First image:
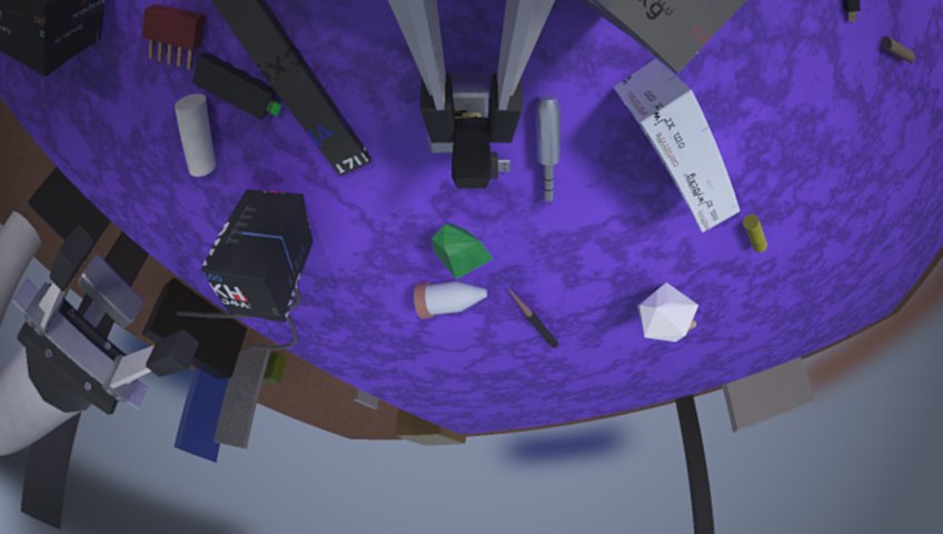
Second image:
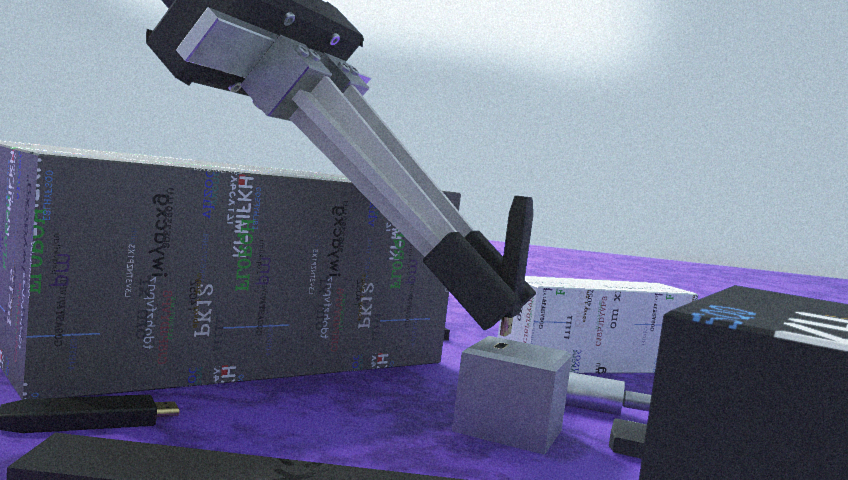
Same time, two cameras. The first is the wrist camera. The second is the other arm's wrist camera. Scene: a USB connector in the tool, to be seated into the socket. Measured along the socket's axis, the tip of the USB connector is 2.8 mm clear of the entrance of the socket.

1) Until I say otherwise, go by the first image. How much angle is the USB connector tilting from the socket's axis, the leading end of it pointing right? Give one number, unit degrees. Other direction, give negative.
-0.8

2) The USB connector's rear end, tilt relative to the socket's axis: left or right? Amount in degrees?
Right, 0.8 degrees

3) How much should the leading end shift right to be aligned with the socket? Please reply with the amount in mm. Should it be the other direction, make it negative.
-6

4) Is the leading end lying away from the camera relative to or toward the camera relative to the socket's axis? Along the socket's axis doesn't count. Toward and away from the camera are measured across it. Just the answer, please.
Toward

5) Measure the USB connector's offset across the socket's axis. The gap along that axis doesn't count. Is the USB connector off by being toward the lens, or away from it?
Toward the lens, 1 mm.
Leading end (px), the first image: (471, 115)
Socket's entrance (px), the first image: (457, 113)
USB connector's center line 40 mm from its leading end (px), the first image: (471, 169)
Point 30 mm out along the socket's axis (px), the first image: (453, 149)
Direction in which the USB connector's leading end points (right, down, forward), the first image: [0.00, -0.78, 0.62]
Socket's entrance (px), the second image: (501, 345)
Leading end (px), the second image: (505, 334)
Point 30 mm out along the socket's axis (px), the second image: (512, 258)
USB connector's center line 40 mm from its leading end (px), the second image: (520, 219)
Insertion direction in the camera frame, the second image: [-0.11, 0.99, 0.10]
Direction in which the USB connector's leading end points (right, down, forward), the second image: [-0.12, 0.99, 0.09]
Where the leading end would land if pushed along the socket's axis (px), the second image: (504, 342)
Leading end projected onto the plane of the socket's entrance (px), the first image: (471, 112)
